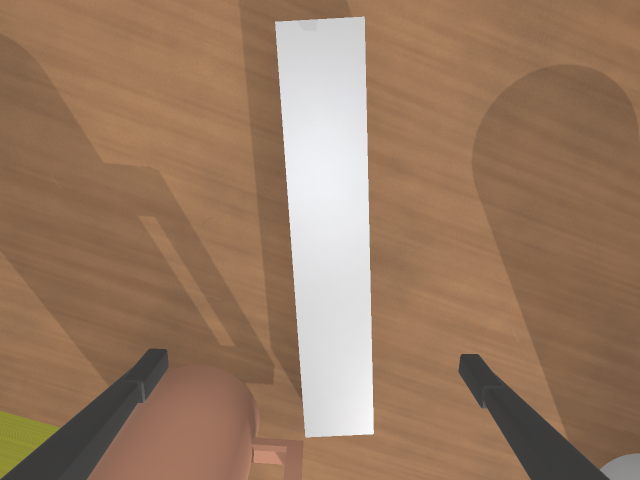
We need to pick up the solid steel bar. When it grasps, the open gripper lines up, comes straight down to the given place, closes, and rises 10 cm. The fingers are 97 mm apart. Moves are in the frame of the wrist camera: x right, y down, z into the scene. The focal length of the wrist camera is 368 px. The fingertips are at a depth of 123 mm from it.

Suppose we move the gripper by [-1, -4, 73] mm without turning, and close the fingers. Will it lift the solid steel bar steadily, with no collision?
No.

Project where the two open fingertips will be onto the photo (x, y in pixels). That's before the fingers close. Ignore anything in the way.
[222, 306] and [404, 309]

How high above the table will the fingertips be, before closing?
12 mm
